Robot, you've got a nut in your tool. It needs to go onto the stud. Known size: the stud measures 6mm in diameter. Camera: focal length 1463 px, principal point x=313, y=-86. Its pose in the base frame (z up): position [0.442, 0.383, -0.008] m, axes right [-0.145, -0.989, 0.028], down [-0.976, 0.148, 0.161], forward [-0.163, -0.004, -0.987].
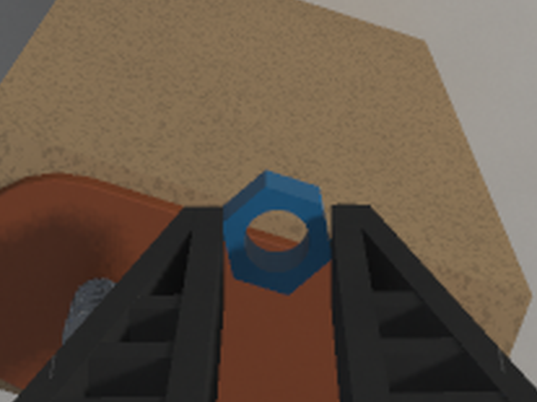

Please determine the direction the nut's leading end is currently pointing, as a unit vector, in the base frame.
[0.00, 0.00, -1.00]
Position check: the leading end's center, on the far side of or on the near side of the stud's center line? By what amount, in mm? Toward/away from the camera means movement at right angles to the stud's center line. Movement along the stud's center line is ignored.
Near side, 16.9 mm
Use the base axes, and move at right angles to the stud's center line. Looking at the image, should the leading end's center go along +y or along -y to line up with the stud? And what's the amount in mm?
+y, 21.0 mm
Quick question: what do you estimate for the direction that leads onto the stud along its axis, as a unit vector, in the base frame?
[0.00, 0.00, -1.00]
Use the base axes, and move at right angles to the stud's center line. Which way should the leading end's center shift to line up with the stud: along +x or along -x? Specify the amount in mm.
-x, 11.2 mm
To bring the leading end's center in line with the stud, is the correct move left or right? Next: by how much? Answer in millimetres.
Left, 16.7 mm
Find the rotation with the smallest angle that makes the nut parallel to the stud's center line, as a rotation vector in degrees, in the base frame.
[0, 0, 0]
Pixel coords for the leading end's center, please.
x=276, y=221
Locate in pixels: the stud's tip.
x=90, y=340
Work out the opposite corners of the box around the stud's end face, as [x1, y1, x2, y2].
[62, 313, 118, 366]
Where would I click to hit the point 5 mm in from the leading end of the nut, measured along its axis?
x=277, y=241
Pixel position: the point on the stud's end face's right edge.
x=118, y=343
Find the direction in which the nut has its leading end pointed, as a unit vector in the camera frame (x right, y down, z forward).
[-0.03, -0.16, 0.99]
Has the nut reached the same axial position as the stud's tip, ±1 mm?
No
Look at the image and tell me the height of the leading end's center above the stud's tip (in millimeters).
4.3 mm
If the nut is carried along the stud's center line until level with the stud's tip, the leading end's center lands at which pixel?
x=276, y=205
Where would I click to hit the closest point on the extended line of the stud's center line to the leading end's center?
x=85, y=359
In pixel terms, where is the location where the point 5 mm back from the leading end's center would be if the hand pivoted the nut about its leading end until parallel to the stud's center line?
x=277, y=241
